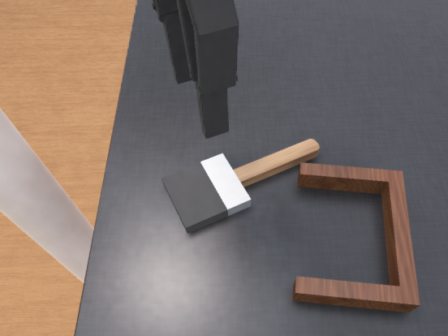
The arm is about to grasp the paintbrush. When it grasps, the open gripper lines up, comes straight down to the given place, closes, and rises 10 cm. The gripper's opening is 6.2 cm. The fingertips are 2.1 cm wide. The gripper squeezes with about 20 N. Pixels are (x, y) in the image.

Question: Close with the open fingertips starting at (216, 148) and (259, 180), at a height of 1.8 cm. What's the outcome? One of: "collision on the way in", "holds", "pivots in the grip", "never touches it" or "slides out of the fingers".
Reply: never touches it
